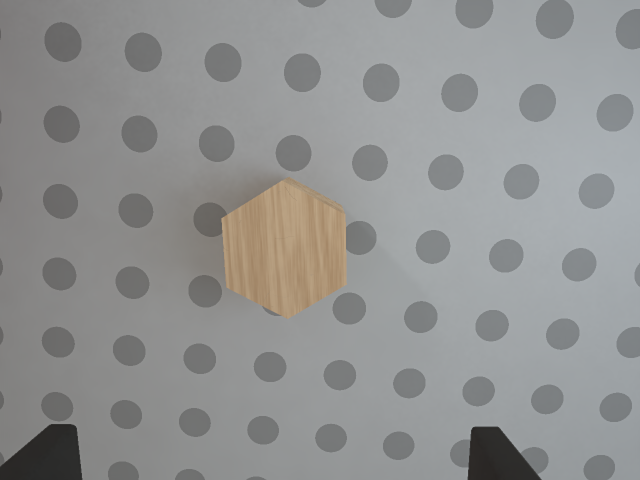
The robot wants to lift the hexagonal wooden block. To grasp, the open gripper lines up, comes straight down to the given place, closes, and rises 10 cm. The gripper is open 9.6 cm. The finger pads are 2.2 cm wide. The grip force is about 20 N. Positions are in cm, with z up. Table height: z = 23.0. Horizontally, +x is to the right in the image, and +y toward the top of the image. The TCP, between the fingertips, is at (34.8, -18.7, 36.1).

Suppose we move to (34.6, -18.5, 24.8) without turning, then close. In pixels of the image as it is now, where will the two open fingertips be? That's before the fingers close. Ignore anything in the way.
(198, 307) and (391, 308)

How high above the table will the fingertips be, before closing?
1.8 cm

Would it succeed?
No

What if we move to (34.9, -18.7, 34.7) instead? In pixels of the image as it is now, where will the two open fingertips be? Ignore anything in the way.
(111, 431) and (457, 433)

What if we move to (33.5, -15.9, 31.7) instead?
(103, 300) and (391, 301)

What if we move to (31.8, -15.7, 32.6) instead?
(35, 304) and (341, 305)

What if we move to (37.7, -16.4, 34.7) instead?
(209, 355) and (566, 357)
